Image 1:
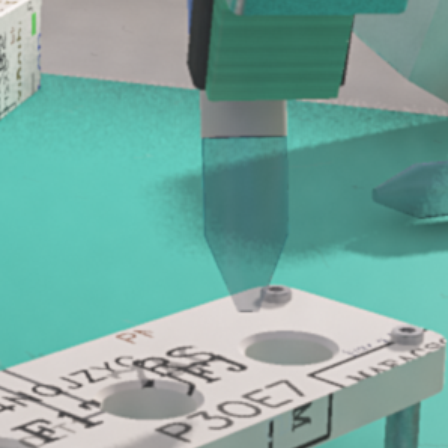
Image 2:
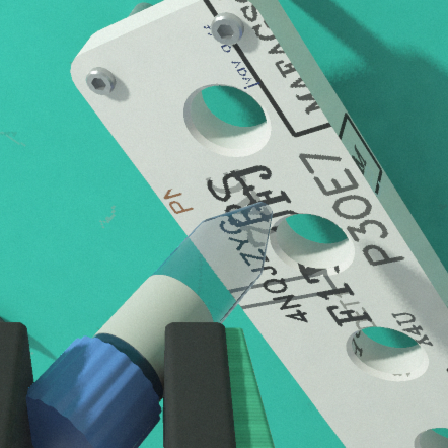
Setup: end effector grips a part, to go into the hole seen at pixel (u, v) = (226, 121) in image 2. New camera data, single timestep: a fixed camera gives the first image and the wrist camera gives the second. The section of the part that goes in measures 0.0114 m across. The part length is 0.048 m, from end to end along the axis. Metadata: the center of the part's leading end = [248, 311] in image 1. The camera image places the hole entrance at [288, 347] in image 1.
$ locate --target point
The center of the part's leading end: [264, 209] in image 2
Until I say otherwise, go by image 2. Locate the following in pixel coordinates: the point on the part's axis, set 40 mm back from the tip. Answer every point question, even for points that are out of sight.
[100, 398]
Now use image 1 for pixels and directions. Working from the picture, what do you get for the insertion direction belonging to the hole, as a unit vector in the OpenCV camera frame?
[-0.06, 0.96, 0.27]
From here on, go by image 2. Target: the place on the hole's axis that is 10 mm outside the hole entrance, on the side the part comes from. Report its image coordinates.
[208, 161]
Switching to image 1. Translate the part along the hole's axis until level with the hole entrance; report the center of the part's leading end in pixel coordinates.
[246, 373]
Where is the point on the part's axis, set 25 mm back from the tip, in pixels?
[243, 124]
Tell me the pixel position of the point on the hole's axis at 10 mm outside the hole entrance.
[291, 279]
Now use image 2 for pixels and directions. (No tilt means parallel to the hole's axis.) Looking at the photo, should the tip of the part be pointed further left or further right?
It should be pointed further left.
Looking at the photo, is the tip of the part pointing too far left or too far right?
It's pointing too far right.
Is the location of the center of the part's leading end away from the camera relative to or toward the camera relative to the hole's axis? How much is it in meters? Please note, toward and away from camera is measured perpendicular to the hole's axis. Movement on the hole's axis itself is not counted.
away, 0.0059 m
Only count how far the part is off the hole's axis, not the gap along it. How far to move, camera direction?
5.9 mm toward the camera.
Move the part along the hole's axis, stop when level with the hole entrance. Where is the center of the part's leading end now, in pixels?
[277, 172]
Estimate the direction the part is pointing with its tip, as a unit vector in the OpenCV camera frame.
[0.59, -0.48, 0.65]
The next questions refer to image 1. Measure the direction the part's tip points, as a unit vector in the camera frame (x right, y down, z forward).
[0.02, 1.00, 0.01]
